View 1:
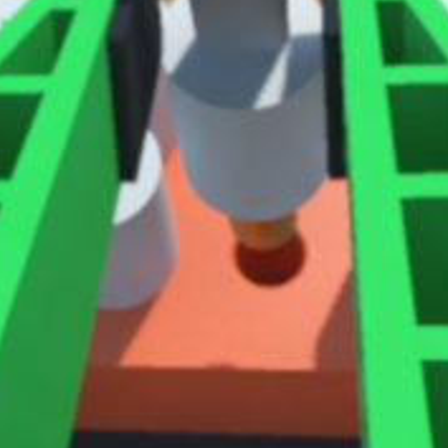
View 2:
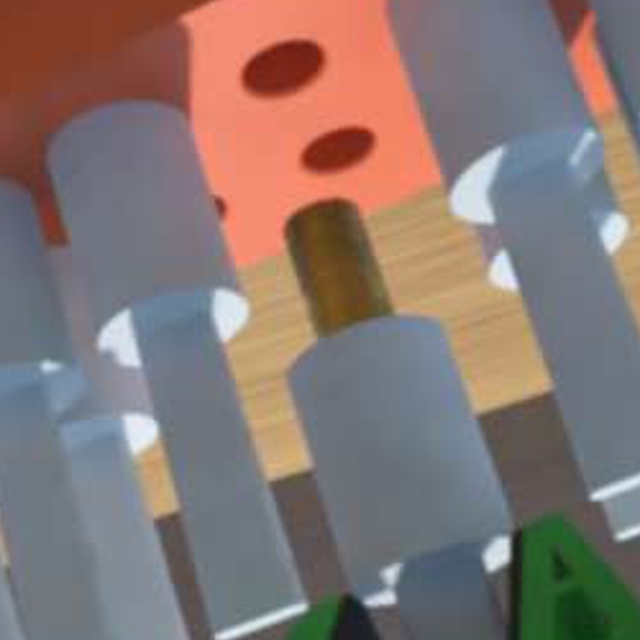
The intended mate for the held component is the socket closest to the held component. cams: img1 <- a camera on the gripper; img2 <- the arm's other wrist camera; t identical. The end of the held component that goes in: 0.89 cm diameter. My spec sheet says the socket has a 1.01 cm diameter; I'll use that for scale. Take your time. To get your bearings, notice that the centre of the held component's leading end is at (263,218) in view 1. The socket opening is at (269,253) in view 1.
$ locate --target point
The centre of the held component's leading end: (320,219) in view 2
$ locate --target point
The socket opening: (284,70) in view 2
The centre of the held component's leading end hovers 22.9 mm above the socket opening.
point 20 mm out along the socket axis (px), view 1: (261,186)
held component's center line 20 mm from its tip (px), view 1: (254,140)
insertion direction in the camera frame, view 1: [0.12, 0.61, 0.78]
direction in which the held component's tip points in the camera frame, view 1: [0.12, 0.61, 0.78]
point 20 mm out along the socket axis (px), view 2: (333,217)
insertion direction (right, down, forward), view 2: [-0.29, -0.92, 0.26]
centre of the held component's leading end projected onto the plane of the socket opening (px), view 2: (262,45)
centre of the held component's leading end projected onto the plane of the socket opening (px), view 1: (272,294)
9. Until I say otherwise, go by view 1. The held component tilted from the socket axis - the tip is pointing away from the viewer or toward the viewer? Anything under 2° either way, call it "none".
none
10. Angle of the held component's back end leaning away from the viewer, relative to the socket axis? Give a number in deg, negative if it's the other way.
0
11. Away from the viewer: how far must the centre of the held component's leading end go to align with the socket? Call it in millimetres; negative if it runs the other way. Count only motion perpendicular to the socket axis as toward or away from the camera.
6
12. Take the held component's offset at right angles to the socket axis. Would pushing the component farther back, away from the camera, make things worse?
No
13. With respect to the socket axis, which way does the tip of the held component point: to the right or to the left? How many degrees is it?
0°
